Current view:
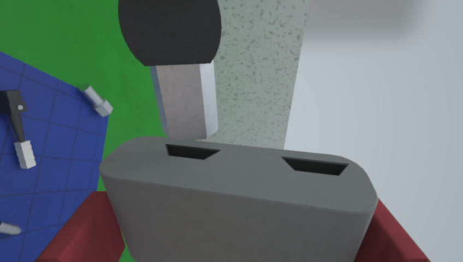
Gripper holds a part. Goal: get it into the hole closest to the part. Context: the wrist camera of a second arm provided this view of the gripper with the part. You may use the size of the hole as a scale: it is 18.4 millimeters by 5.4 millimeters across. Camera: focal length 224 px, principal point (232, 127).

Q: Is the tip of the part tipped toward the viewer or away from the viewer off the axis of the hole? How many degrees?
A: toward, 1°
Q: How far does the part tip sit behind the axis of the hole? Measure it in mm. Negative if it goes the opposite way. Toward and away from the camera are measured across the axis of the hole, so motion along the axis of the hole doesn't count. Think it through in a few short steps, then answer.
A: Tip at (189, 135), hole at (189, 152)
Gap along the axis ≈ 5.0 mm
Pushed straight in, it lands at (191, 148)
Its miss has a component of 2.8 px away from the viewer
Scale that way ≈ 1.73 px/mm
Offset = 2.8 / 1.73 = 1.6 mm
=> 1.6
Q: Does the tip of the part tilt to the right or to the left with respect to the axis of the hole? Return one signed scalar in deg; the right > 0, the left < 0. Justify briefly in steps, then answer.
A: Tip at (189, 135)
30 mm back along its center line: (175, 33)
If it were straight, that would be at (177, 33)
The difference has a component of 2.5 px to the left
At about 4.07 px/mm, that's 2.5 / 4.07 = 0.6 mm
Its back end leans asin(0.6 / 30) = 1° that way, so its tip points to the right
=> 1
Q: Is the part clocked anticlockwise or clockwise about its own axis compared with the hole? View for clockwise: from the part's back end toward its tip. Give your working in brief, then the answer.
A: Across its tip, its midline runs from (163, 137) to (216, 134)
Matched to the hole, that would run from (165, 134) to (215, 137)
So it's rolled about 14° anticlockwise
=> anticlockwise
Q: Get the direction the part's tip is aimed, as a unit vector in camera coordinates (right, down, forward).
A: [0.03, 0.88, 0.47]
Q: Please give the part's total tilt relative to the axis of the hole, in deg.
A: 1°
